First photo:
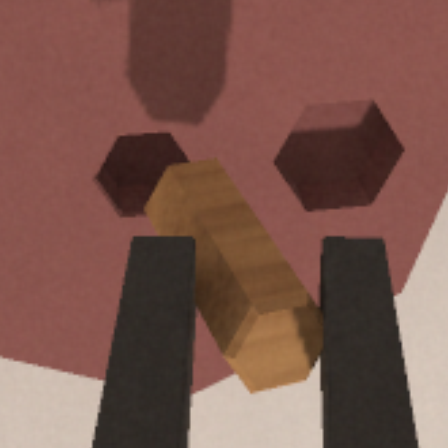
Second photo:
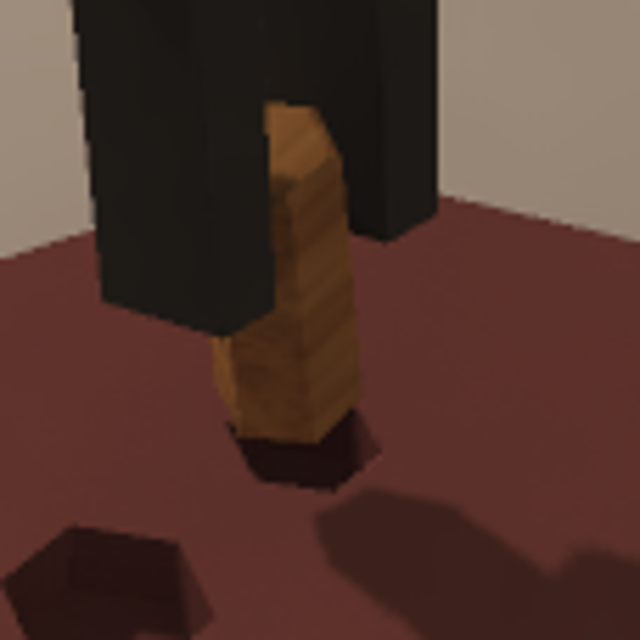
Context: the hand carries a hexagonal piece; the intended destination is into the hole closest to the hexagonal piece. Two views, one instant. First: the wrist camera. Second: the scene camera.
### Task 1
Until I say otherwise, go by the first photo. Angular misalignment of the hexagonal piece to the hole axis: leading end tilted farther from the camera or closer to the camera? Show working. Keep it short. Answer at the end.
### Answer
If it were straight, the hexagonal piece would be seen about 30° from end-on
It's seen about 34° from end-on
Its tail end leans 34 - 30 = 4° farther from the camera, so its leading end points closer to the camera
Final answer: Closer

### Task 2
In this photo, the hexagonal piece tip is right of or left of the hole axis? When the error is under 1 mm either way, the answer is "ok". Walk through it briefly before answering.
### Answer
Leading end at (190, 197), hole at (145, 174)
Gap along the axis ≈ 9.2 mm
Pushed straight in, it lands at (181, 162)
Its miss has a component of 37.9 px right
Scale that way ≈ 7.88 px/mm
Offset = 37.9 / 7.88 = 4.8 mm
Final answer: Right

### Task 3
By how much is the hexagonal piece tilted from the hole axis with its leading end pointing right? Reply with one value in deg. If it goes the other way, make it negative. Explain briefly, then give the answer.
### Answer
Leading end at (190, 197)
30 mm back along its center line: (277, 340)
If it were straight, that would be at (225, 343)
The difference has a component of 51.9 px right
At about 9.93 px/mm, that's 51.9 / 9.93 = 5.2 mm
Its tail end leans asin(5.2 / 30) = 10° that way, so its leading end points left
Final answer: -10
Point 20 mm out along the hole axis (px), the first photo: (160, 257)
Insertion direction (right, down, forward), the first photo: [-0.19, -0.26, 0.95]
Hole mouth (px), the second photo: (305, 437)
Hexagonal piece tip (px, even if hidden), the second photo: (289, 395)
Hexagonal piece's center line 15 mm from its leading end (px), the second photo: (277, 280)
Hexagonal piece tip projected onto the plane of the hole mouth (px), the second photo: (281, 473)
